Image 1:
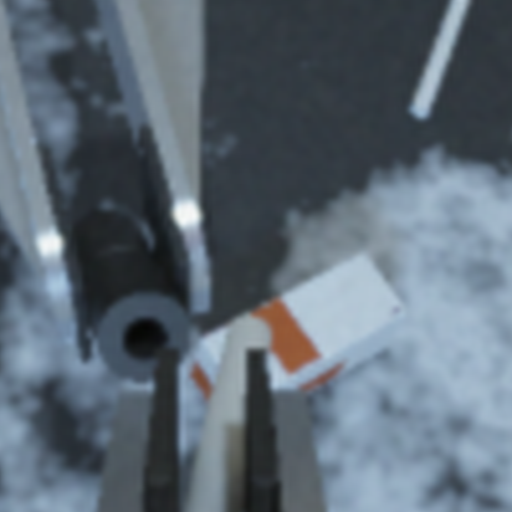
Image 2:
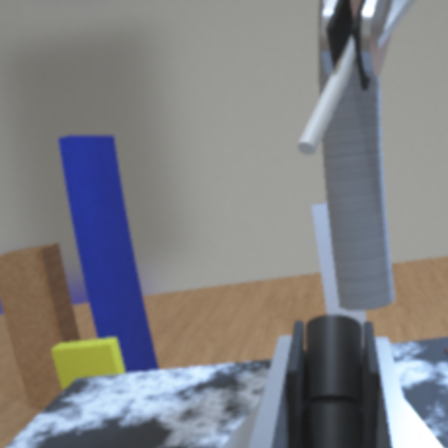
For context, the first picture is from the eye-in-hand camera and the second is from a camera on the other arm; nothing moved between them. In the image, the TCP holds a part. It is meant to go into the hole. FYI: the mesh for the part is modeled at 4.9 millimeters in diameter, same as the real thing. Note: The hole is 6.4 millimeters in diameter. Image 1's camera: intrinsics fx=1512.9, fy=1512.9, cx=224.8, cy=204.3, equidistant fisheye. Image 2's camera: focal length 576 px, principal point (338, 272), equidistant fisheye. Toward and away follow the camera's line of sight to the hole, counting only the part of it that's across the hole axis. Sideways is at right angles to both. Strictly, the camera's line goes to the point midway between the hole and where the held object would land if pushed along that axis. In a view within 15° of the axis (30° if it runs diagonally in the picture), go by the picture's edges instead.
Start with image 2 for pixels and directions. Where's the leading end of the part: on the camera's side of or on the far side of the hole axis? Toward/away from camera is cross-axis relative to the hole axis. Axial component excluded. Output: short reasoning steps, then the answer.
Image 2: tip at (306, 148), hole at (333, 327)
Image 1: tip at (248, 337), hole at (144, 338)
Let g be the gap along the axis, d the offset away from image 2's camera, and s the offset to the right in image 2
s ≈ -7.8 mm
In image 2 it looks 44.7 mm out along the axis: 0.89 g - 0.45 d - 0.01 s = 44.7
In image 1 it looks 4.2 mm out along the axis: 0.4 g + 0.91 d - 0.15 s = 4.2
Solving: g = 42.4 mm, d = -15.3 mm
Final answer: camera's side
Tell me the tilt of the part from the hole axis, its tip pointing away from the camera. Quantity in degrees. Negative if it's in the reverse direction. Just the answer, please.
4
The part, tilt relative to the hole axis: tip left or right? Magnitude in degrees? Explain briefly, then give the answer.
Tip at (306, 148)
30 mm back along its center line: (341, 74)
If it were straight, that would be at (311, 75)
The difference has a component of 30.0 px right
At about 3.5 px/mm, that's 30.0 / 3.5 = 8.6 mm
Its tail end leans asin(8.6 / 30) = 17° that way, so its tip points left
Final answer: 17 degrees left
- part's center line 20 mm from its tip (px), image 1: (232, 414)
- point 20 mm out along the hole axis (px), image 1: (170, 397)
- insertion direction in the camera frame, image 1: [-0.21, -0.28, 0.94]
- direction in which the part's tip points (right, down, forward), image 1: [0.09, -0.28, 0.96]
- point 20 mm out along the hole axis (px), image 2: (334, 256)
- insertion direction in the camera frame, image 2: [-0.01, 0.84, -0.54]
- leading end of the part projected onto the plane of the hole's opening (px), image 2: (298, 293)
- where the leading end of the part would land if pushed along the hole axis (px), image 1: (178, 221)
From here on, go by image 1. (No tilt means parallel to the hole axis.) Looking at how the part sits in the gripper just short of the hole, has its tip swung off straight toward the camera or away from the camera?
Its tip has swung 7° away from the camera.
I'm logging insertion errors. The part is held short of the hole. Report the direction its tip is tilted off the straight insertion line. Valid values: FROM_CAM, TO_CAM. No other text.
FROM_CAM
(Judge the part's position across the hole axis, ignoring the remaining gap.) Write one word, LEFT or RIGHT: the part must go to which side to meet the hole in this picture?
LEFT
